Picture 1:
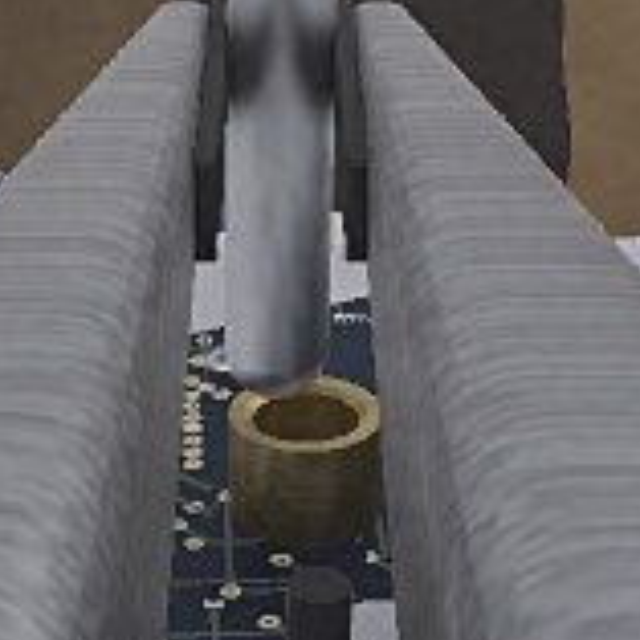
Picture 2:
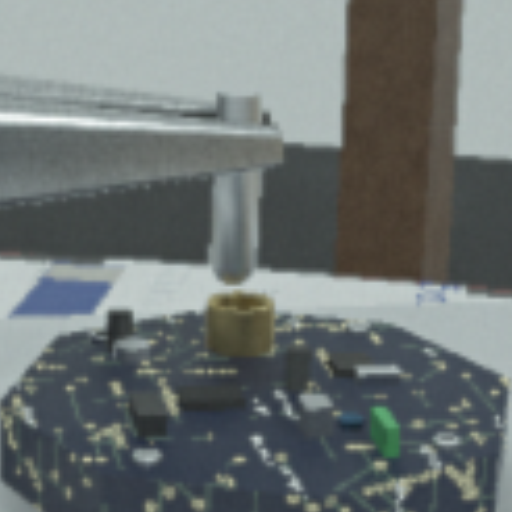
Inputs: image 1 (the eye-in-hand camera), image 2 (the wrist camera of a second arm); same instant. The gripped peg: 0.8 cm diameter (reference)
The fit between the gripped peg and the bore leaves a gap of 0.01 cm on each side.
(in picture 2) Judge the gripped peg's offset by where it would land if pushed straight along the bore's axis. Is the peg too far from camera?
Yes
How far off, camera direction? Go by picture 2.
2.1 mm too far from the camera.
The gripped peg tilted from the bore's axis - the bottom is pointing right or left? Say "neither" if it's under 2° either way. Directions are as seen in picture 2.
neither
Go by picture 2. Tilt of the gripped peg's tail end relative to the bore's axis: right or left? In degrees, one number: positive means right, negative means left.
0
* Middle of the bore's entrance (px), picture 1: (305, 412)
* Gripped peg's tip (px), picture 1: (275, 392)
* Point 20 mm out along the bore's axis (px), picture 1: (306, 170)
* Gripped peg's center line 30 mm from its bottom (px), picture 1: (282, 17)
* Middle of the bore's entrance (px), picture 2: (241, 301)
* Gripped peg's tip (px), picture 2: (232, 284)
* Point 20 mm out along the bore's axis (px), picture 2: (244, 189)
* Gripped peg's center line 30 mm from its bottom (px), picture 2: (239, 116)
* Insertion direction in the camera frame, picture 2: [-0.02, 0.95, 0.32]
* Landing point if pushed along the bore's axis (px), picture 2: (232, 297)
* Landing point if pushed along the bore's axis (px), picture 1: (275, 419)
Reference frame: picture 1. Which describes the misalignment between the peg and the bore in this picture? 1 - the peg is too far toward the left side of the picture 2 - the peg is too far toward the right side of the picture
1
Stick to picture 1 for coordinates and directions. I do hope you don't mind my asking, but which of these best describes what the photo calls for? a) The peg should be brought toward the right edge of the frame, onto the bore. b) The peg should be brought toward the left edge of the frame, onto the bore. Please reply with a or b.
a
